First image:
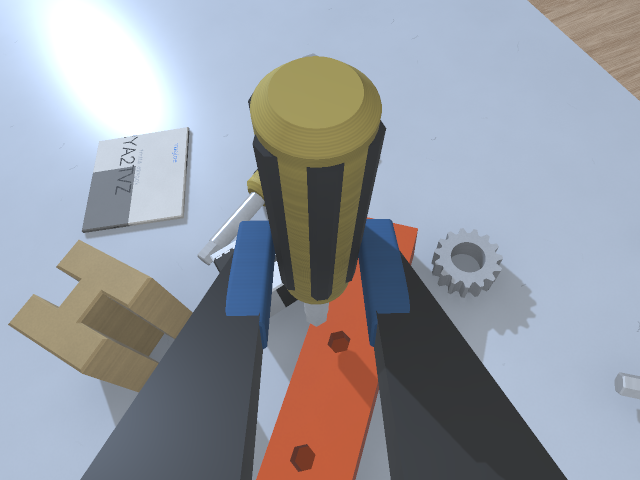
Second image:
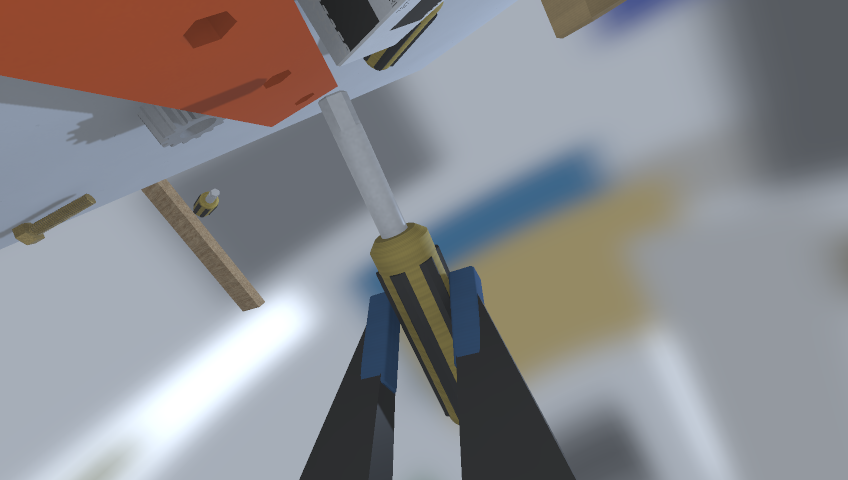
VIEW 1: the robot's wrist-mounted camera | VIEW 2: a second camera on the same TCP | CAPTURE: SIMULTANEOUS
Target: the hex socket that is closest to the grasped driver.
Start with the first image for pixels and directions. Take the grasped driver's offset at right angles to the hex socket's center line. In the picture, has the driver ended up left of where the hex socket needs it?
Yes

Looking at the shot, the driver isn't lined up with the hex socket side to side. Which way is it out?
Left

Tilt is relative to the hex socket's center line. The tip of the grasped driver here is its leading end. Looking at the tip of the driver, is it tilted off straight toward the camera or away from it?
Away

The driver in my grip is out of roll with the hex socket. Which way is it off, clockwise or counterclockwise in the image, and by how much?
Counterclockwise, by 19°.

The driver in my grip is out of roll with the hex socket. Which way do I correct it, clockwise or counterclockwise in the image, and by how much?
Clockwise, by 19°.

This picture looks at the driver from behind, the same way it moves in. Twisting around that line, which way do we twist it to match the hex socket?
Clockwise.

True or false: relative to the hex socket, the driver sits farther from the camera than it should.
True

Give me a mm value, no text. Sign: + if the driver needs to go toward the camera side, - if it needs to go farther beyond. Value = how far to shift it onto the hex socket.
10.0

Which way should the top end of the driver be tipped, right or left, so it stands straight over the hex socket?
It should be tipped left.
